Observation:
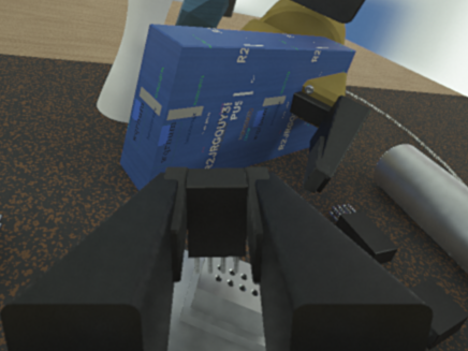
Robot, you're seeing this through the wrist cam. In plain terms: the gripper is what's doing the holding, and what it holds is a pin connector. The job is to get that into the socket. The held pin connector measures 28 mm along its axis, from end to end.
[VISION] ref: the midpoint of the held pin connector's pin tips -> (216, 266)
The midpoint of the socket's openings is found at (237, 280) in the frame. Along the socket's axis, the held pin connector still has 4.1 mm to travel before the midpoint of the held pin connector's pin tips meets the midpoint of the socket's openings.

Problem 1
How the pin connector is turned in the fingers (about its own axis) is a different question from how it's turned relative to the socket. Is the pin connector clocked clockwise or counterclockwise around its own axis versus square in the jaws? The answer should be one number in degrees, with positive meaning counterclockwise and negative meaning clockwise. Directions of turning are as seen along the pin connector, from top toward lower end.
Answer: 1
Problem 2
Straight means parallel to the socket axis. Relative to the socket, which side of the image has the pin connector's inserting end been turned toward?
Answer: Right
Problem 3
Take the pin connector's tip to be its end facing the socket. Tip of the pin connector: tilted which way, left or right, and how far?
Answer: 15° to the right
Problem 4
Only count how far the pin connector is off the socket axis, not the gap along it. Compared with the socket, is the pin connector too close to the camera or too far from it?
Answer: Too close
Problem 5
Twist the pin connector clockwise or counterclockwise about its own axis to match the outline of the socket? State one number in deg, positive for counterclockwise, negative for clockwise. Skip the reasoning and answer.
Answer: -12
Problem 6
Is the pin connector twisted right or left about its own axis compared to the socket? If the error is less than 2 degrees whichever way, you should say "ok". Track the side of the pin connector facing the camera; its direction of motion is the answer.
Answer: right
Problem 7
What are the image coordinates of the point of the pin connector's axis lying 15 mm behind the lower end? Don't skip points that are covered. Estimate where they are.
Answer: (216, 220)
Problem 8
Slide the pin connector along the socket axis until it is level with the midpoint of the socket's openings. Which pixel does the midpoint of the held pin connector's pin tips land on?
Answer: (212, 276)
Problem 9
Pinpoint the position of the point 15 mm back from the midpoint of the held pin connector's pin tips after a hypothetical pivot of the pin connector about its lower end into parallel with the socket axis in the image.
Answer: (231, 223)
